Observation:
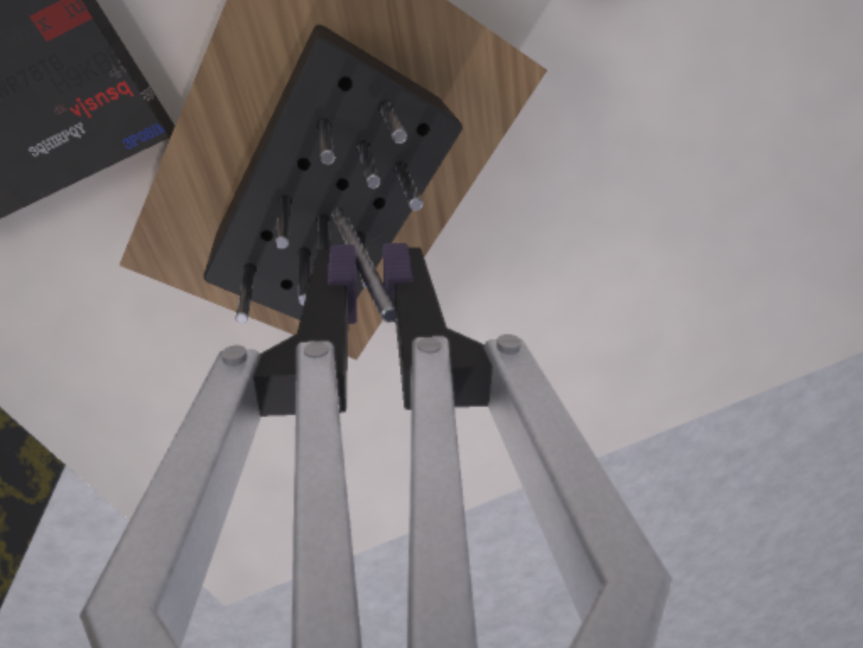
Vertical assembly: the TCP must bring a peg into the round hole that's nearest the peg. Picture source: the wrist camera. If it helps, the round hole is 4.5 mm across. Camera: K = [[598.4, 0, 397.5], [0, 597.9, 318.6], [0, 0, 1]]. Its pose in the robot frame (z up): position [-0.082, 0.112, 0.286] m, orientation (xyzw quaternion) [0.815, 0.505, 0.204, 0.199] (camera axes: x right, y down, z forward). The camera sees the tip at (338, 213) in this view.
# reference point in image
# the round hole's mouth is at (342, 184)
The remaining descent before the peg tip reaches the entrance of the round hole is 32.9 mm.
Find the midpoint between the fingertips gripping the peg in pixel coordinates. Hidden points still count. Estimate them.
(369, 265)
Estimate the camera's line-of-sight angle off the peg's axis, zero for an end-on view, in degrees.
24 degrees
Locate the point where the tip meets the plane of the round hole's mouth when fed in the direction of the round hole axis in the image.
(333, 177)
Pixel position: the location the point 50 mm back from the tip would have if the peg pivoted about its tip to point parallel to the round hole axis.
(348, 294)
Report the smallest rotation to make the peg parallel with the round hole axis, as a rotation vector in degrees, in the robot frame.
[7, -3, 0]
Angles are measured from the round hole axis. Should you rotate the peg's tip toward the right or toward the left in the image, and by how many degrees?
Toward the right, 8°
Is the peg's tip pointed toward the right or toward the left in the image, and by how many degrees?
Toward the left, 8°
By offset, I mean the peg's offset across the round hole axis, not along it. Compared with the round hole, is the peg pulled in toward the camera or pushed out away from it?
Pulled in
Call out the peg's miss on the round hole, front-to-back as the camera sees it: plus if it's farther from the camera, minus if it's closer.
-3.0 mm
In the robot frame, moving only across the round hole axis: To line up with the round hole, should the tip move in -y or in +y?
+y
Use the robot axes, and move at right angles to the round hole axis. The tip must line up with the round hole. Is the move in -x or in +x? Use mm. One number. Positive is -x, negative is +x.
-3.7
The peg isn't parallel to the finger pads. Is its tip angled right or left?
left
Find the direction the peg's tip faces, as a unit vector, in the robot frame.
[-0.05, -0.13, -0.99]
